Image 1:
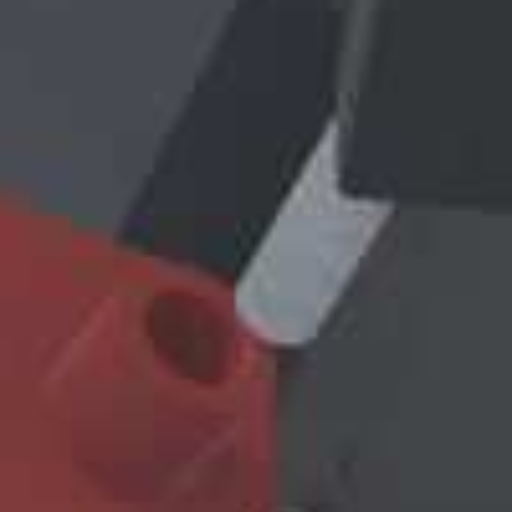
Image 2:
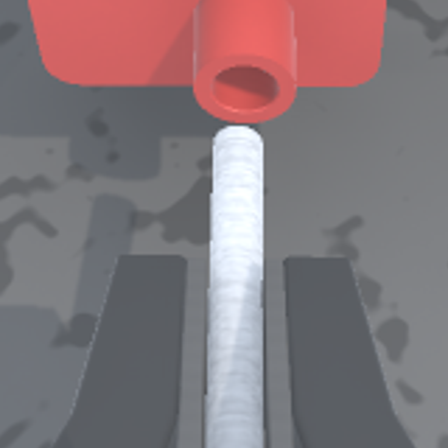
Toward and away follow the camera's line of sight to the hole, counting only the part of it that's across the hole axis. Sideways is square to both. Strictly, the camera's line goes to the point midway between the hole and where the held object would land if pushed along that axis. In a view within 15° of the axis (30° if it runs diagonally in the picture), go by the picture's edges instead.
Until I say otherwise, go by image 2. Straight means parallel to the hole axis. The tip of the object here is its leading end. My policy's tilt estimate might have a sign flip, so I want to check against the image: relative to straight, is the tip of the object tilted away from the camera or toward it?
The tip is tilted away from the camera.
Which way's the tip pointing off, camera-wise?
Away from the camera.
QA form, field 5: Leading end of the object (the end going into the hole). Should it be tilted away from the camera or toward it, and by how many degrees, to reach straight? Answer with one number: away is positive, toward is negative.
-10°
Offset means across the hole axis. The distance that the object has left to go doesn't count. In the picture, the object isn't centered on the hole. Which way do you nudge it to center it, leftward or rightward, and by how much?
Rightward, 0.7 mm
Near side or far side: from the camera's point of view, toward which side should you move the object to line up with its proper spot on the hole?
Near side
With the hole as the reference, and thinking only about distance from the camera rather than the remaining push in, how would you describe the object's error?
Further from the camera than the target
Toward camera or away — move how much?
2.3 mm toward the camera.
